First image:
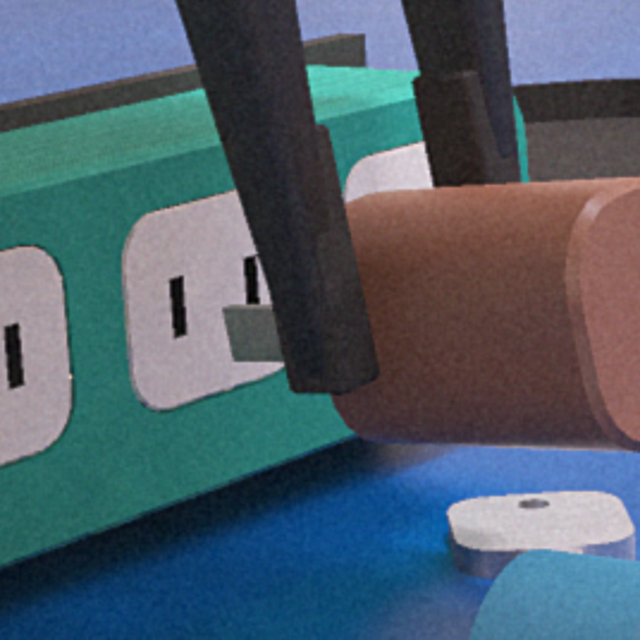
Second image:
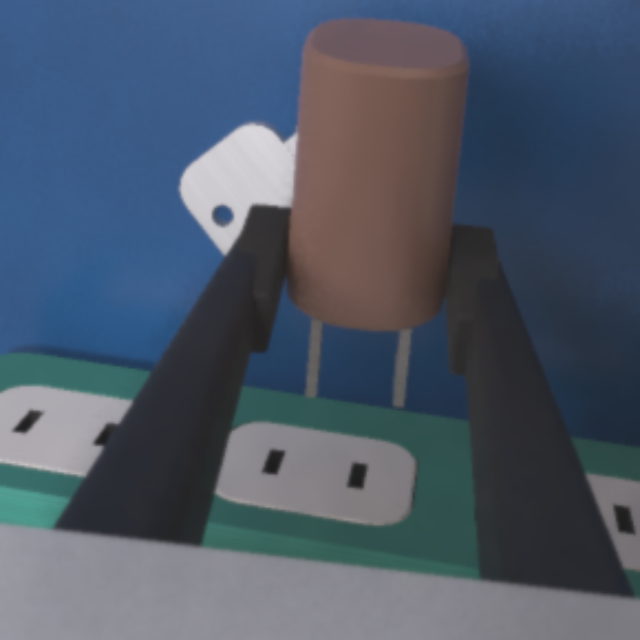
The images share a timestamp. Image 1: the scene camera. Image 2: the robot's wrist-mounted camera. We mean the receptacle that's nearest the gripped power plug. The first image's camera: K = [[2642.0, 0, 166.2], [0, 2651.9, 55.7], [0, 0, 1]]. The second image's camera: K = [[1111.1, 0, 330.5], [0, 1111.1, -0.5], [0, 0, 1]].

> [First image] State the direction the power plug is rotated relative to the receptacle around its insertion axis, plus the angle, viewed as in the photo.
counterclockwise, 5°
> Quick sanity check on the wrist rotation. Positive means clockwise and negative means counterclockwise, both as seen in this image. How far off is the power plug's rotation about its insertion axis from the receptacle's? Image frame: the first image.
-5°
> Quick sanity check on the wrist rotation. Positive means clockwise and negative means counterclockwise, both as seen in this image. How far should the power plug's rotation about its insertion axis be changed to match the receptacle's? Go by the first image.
5°
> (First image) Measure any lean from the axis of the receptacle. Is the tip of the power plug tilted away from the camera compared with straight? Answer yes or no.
yes
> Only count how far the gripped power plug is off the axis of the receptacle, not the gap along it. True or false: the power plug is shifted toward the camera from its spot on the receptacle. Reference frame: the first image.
True
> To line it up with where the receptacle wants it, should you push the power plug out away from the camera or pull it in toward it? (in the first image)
Push out
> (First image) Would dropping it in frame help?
No
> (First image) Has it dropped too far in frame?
Yes
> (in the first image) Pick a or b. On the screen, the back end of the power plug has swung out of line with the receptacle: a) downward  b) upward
b
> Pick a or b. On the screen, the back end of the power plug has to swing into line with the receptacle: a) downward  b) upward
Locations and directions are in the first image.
a
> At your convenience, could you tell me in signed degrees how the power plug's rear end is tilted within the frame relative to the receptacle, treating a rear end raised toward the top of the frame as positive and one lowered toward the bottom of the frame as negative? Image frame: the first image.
+6°
